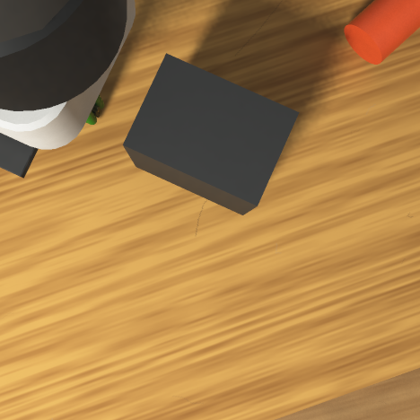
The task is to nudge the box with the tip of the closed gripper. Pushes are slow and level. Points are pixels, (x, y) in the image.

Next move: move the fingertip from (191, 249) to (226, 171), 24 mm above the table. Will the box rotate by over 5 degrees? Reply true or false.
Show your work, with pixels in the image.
In the image, it goes mostly up.
The center of mass is at (208, 142). Projected to the push's height, it's at (207, 147).
The push's line passes right of the center of mass.
Pushing up, right of the center of mass, turns it counterclockwise.
Answer: true
